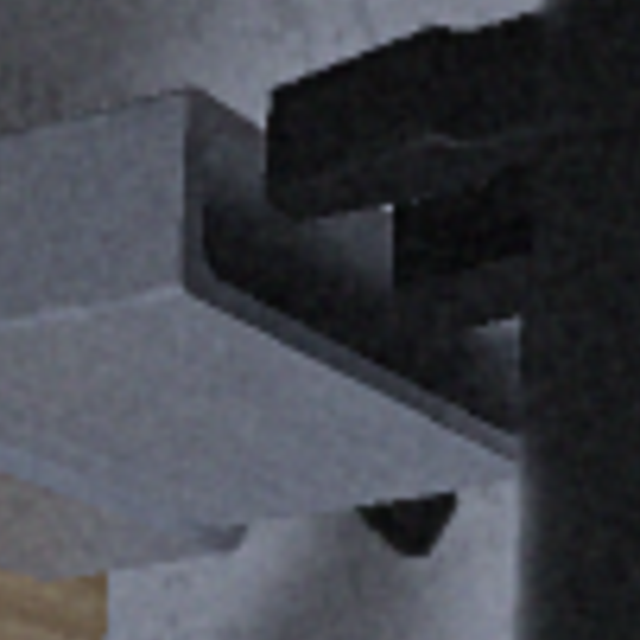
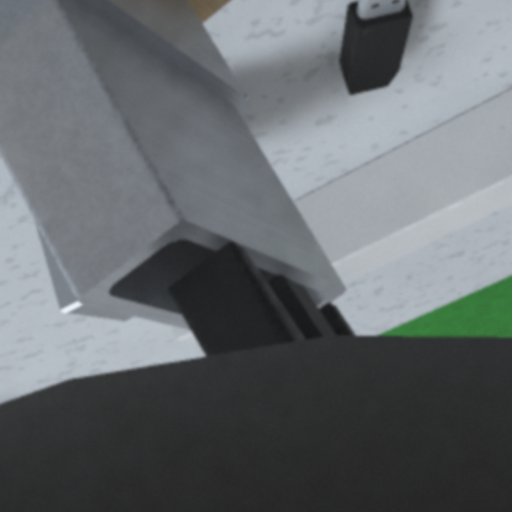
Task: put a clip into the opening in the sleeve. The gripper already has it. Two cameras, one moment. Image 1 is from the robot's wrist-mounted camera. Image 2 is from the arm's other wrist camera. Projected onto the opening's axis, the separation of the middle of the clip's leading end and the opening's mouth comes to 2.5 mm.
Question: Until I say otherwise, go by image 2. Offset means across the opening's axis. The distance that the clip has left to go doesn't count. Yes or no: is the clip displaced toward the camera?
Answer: Yes
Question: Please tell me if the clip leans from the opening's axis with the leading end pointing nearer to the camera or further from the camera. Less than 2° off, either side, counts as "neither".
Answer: neither
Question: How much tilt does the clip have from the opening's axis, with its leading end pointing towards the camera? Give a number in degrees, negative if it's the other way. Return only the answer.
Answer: -1
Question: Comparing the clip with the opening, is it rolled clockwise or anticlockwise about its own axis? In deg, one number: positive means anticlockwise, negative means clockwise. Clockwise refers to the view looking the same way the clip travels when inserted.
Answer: -5
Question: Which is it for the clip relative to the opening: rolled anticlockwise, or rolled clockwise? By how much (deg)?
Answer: Clockwise, 5°
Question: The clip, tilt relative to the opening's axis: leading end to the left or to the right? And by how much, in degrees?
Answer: Left, 2°
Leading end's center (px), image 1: (419, 257)
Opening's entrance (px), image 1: (387, 302)
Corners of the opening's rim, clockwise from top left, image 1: (207, 123), (535, 328), (534, 448), (202, 270)
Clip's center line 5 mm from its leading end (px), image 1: (484, 241)
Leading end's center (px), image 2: (262, 299)
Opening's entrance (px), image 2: (232, 294)
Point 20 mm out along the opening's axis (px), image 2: (324, 454)
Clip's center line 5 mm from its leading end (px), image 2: (286, 337)
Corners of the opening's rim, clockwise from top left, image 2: (101, 293), (177, 235), (331, 296), (272, 338)
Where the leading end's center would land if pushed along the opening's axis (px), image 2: (251, 280)
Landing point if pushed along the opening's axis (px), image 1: (388, 264)
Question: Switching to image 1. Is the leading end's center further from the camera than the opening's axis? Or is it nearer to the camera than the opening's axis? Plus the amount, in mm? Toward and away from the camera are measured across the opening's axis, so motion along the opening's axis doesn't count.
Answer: Further, 1 mm
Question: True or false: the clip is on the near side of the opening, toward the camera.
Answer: False
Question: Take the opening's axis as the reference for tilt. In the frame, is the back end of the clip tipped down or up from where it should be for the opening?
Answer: up
